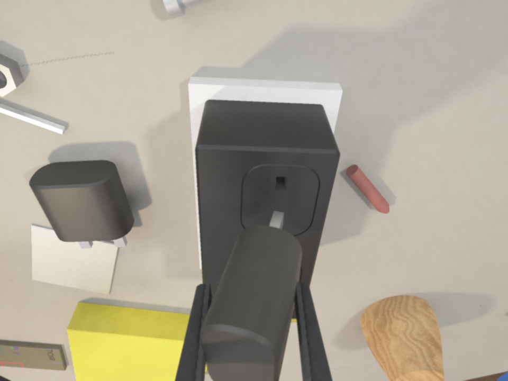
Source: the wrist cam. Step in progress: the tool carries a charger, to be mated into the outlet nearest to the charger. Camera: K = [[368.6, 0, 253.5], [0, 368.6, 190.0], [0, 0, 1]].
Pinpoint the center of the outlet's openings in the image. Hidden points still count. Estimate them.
(278, 203)
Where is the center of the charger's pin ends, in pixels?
(277, 234)
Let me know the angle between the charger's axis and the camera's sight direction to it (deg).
49 degrees
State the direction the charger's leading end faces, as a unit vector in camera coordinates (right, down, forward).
[0.26, -0.64, 0.73]
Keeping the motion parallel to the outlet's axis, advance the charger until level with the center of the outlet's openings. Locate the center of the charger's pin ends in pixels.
(276, 215)
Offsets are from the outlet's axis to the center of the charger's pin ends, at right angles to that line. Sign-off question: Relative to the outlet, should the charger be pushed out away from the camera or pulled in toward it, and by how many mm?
In toward the camera, 7.0 mm
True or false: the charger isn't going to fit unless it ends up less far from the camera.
True
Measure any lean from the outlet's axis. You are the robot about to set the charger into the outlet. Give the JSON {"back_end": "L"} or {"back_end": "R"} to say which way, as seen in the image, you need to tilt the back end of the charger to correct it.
{"back_end": "R"}
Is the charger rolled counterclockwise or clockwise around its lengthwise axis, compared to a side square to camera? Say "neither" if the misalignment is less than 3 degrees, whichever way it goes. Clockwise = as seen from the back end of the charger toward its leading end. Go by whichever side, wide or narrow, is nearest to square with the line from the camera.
counterclockwise
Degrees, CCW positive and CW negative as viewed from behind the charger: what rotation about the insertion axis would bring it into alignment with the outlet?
-3°
